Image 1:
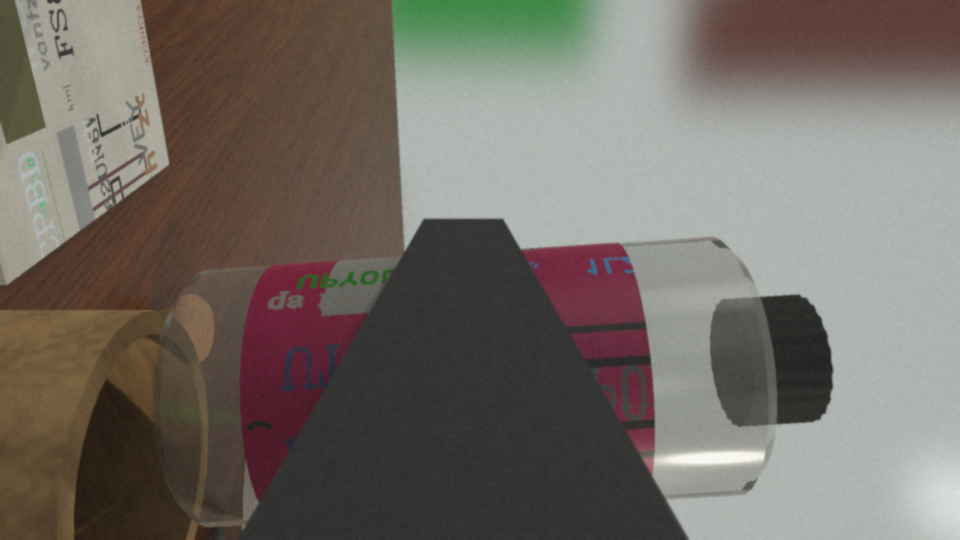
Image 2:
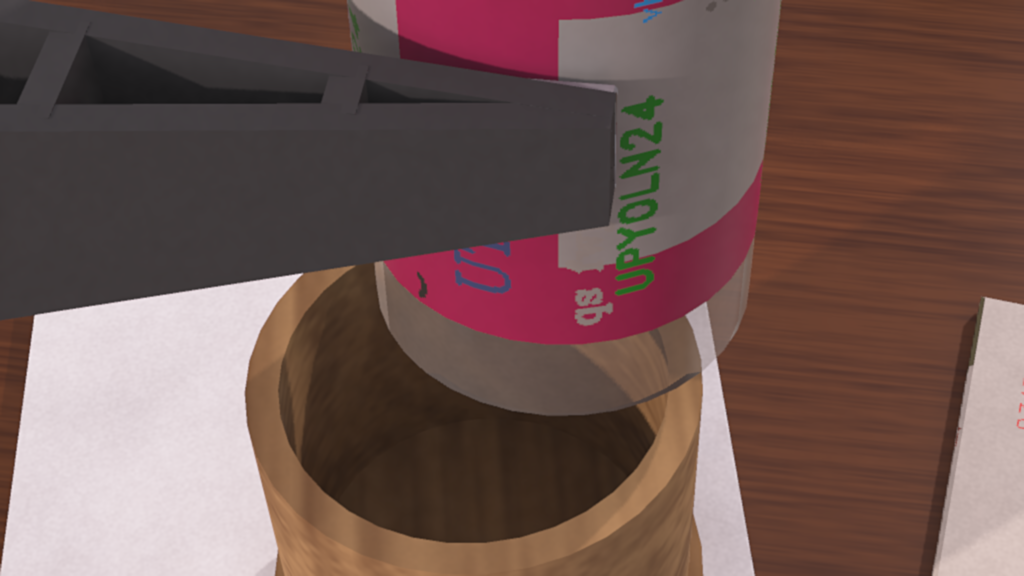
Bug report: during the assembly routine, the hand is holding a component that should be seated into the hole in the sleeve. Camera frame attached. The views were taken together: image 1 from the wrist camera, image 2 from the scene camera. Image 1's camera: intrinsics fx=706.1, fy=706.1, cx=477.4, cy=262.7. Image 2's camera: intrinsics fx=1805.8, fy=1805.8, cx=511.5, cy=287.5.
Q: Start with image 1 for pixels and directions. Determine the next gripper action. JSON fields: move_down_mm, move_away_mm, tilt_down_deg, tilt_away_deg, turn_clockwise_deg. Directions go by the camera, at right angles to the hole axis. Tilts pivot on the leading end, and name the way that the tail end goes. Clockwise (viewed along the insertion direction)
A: {"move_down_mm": 12.4, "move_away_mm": -0.7, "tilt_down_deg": 3, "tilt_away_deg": 3, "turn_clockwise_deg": 0}
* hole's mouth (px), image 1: (149, 472)
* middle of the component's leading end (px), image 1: (207, 394)
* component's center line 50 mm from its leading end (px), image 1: (503, 376)
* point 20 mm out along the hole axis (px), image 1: (273, 471)
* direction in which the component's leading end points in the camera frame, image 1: [-1.00, 0.07, 0.02]
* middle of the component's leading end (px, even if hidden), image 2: (562, 285)
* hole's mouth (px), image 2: (473, 375)
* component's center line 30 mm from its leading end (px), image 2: (563, 81)
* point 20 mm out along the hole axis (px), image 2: (464, 263)
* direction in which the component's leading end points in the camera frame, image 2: [0.02, 0.69, 0.72]
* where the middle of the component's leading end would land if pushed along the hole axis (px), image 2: (563, 328)
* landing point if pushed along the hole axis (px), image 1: (159, 394)
